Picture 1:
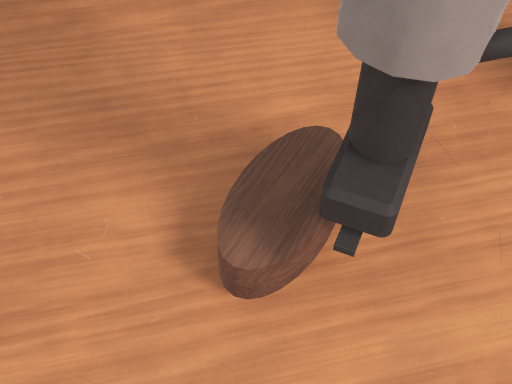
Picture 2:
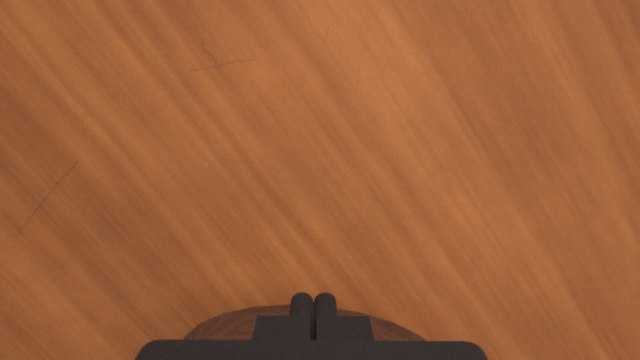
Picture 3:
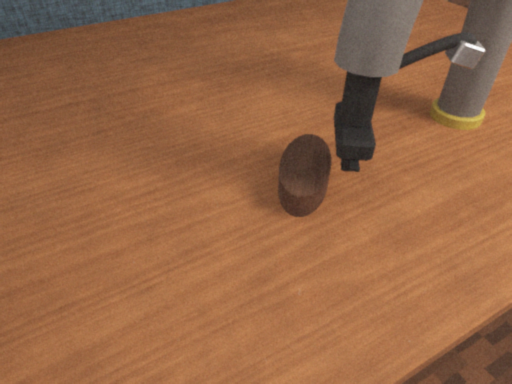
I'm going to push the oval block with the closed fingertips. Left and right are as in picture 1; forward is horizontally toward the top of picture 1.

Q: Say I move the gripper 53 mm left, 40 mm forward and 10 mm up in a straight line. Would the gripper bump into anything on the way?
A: Yes
